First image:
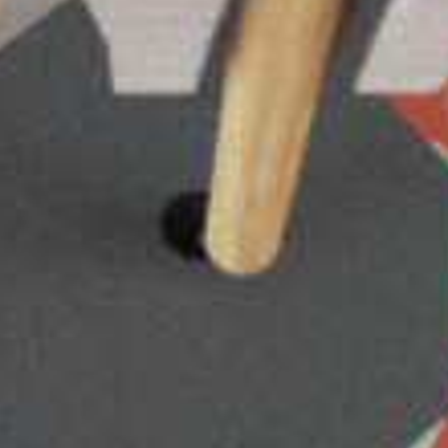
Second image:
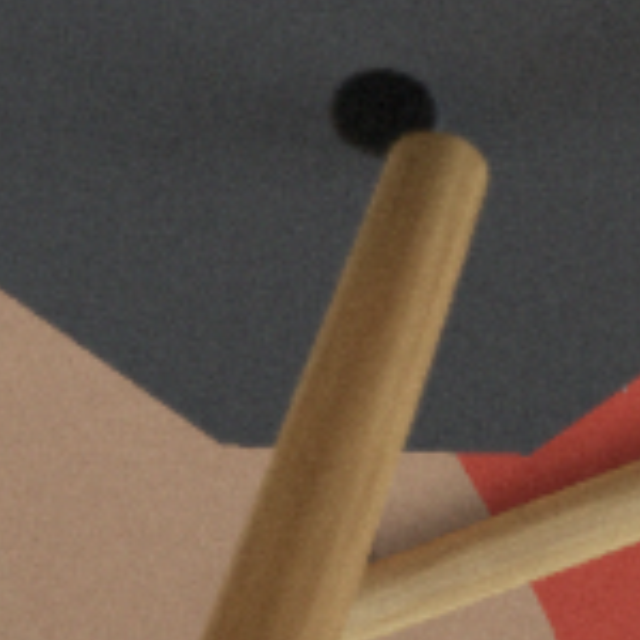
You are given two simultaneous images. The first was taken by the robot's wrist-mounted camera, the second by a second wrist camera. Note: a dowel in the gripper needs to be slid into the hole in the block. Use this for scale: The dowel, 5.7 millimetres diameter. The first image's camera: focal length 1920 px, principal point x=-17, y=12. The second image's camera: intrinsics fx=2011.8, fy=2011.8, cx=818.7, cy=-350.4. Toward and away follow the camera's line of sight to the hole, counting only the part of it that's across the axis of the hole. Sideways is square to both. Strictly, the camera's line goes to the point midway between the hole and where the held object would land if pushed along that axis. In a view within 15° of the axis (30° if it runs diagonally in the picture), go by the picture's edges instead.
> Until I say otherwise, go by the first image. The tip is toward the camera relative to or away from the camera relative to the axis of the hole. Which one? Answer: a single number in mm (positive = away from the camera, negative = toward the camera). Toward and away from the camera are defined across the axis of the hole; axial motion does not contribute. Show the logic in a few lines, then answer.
The first image: tip at x=241, y=239, hole at x=198, y=223
The second image: tip at x=437, y=171, hole at x=385, y=113
Let g be the gap along the axis, d the offset away from the first image's camera, and s the offset to the right in the first image
s ≈ 3.8 mm
In the first image it looks 0.0 mm out along the axis: 0.31 g + 0.95 d - 0.04 s = 0.0
In the second image it looks 2.3 mm out along the axis: 0.64 g - 0.77 d + 0.02 s = 2.3
Solving: g = 2.6 mm, d = -0.7 mm
So: -0.7
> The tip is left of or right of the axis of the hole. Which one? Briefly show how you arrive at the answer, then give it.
Tip at x=241, y=239, hole at x=198, y=223
Gap along the axis ≈ 2.7 mm
Pushed straight in, it lands at x=237, y=248
Its miss has a component of 46.4 px right
Scale that way ≈ 12.37 px/mm
Offset = 46.4 / 12.37 = 3.8 mm
So: right
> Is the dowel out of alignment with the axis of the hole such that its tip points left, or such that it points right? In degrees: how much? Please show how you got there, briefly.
Tip at x=241, y=239
30 mm back along its center line: x=267, y=110
If it were straight, that would be at x=298, y=111
The difference has a component of 29.4 px left
At about 15.36 px/mm, that's 29.4 / 15.36 = 1.9 mm
Its back end leans asin(1.9 / 30) = 4° that way, so its tip points right
So: right, 4 deg
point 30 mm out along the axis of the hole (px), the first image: x=243, y=95
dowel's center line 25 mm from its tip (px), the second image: x=307, y=537
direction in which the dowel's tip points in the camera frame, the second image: [0.06, -0.43, 0.90]
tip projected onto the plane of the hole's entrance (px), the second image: x=445, y=141
